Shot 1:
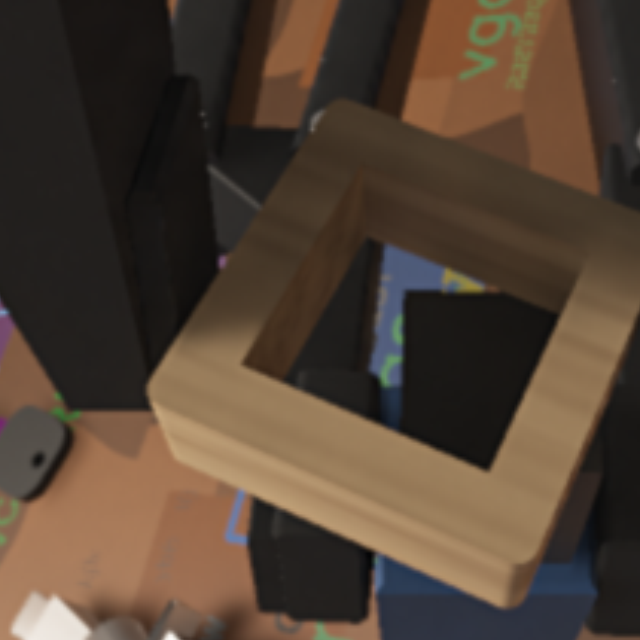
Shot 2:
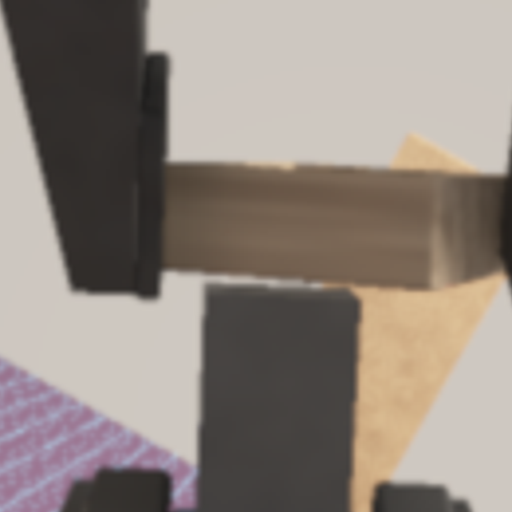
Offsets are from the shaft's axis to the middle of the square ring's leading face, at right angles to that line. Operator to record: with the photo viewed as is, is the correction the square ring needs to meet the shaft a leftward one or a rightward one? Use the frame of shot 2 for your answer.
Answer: Leftward
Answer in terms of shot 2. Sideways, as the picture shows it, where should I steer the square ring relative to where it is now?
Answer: Further left
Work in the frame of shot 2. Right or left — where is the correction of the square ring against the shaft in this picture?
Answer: Left
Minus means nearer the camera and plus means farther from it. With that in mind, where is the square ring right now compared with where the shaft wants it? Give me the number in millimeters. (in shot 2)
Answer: +1 mm
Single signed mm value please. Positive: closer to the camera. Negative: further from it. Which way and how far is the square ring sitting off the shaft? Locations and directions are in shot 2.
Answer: -1
